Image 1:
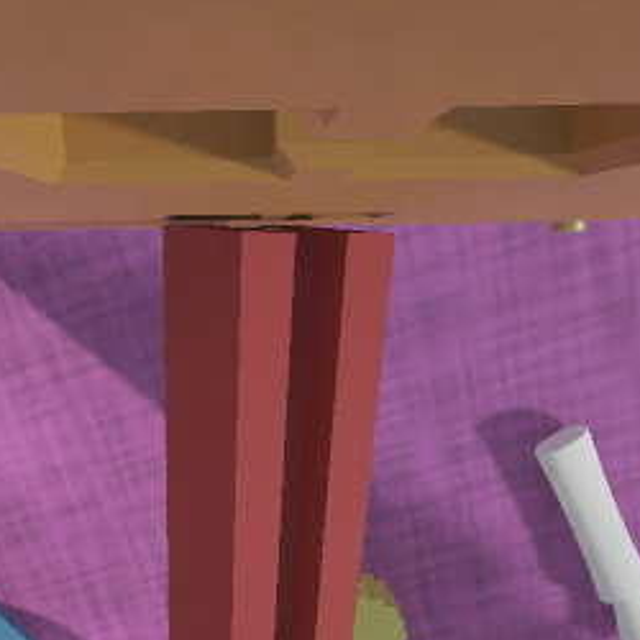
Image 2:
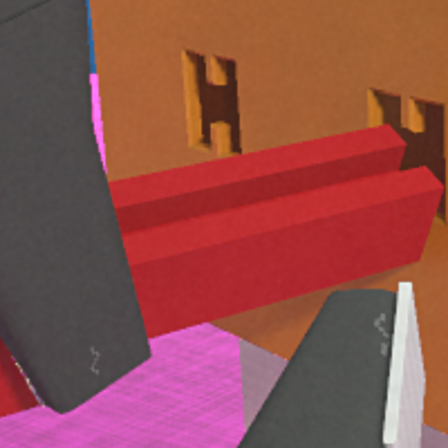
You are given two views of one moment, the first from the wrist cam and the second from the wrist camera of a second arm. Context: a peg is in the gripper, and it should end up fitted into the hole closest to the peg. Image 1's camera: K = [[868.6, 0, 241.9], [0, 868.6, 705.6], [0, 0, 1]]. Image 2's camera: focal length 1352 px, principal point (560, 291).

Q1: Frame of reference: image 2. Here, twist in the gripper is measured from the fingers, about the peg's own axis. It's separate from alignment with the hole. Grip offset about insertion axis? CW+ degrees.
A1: +29°
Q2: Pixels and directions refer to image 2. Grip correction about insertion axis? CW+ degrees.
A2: -29°
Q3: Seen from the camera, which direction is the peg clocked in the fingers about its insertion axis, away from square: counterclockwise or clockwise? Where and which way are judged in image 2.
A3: clockwise
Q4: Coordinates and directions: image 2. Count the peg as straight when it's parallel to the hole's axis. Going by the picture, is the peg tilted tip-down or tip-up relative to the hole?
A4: tip-up
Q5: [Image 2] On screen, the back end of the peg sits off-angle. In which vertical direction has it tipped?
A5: Down
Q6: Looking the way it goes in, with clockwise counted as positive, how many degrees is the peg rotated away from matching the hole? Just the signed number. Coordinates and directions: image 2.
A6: +29
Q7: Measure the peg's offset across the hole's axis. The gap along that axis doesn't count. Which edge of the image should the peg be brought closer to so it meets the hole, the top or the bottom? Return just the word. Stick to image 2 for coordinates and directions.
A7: top
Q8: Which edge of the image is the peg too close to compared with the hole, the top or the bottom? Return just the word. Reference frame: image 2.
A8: bottom
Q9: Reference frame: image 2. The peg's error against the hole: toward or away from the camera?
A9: Away
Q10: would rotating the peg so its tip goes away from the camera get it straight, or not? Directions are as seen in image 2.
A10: yes
